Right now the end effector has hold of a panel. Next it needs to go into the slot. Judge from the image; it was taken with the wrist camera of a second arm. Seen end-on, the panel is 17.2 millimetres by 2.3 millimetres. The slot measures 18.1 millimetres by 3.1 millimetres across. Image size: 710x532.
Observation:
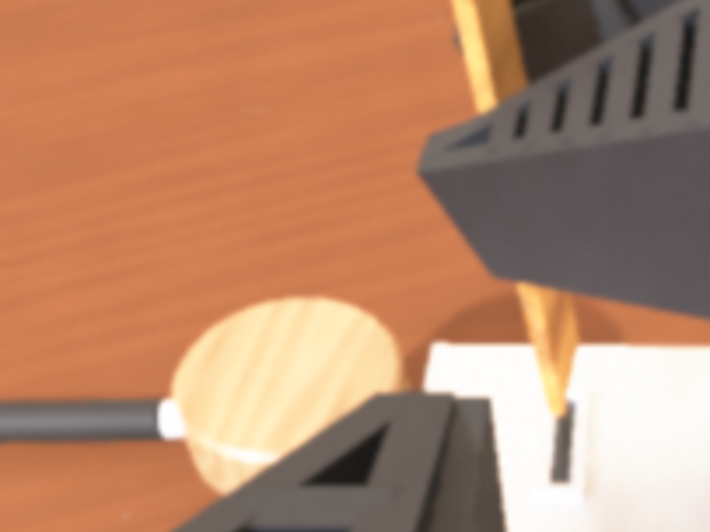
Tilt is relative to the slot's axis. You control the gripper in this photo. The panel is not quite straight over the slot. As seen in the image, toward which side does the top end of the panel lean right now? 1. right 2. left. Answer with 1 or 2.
2
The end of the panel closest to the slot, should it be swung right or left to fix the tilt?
It should be swung left.
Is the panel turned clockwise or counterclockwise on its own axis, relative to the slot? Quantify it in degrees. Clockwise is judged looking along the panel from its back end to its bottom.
2.2° clockwise
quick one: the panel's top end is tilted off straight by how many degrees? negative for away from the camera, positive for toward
-9.8°
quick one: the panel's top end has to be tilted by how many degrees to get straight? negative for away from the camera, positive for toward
+9.8°
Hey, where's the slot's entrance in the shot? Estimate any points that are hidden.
[562, 437]
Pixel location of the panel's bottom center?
[564, 379]
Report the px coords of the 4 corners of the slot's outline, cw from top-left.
[557, 394], [577, 394], [568, 482], [547, 482]
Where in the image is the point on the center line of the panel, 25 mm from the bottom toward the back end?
[532, 230]
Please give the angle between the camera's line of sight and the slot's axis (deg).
42.7
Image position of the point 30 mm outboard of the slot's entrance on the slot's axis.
[545, 289]
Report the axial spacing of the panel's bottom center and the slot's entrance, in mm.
12
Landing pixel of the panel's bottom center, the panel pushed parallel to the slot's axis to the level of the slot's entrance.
[570, 435]
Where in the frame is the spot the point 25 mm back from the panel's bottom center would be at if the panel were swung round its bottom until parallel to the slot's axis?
[549, 247]
